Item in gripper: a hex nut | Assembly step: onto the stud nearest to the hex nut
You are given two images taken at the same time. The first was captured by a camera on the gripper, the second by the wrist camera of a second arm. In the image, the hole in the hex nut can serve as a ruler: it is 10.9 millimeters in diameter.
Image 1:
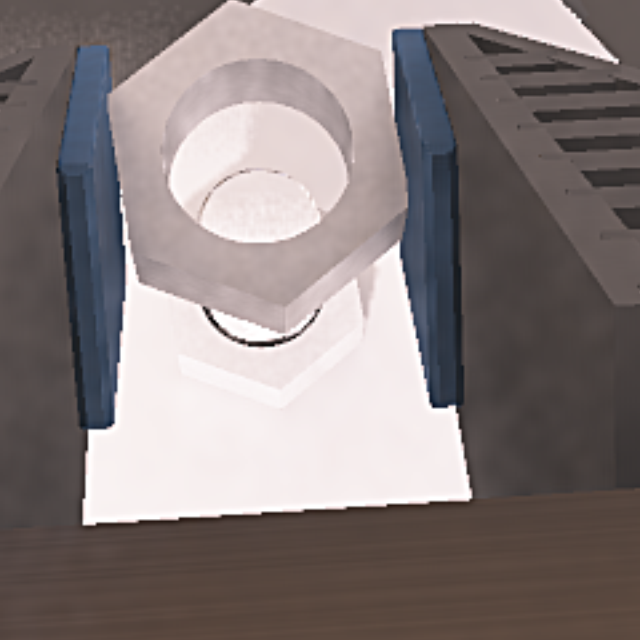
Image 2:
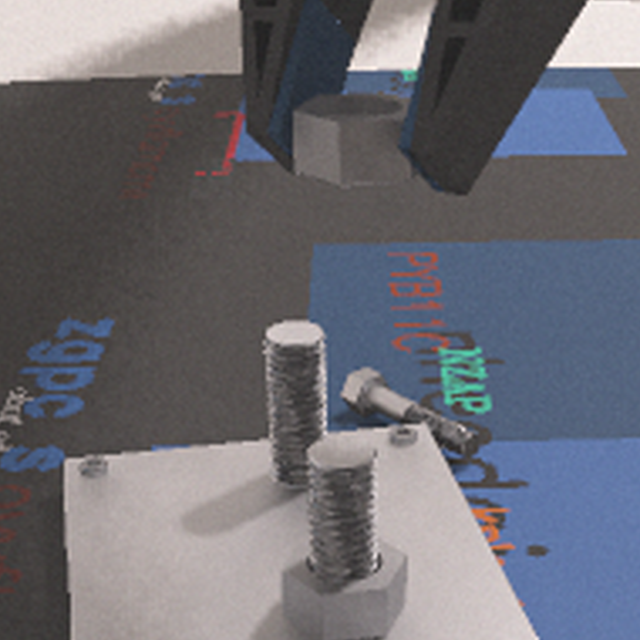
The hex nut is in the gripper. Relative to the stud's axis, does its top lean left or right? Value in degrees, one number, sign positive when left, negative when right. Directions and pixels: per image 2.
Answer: -1

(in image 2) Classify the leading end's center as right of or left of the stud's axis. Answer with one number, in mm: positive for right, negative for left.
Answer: 4

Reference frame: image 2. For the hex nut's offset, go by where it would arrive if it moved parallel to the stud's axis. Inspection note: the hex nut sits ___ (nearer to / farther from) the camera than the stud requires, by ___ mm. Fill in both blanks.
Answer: Farther from, 8 mm
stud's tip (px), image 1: (258, 226)
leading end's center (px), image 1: (258, 188)
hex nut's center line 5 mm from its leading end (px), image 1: (258, 166)
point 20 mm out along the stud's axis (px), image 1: (254, 148)
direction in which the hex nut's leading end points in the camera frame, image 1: [-0.03, 0.29, 0.96]
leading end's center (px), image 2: (362, 168)
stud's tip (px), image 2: (342, 450)
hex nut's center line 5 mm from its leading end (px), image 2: (362, 132)
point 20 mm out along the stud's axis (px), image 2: (339, 317)
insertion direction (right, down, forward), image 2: [0.05, 0.92, 0.38]
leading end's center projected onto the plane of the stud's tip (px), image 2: (367, 425)
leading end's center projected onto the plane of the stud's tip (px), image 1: (265, 332)
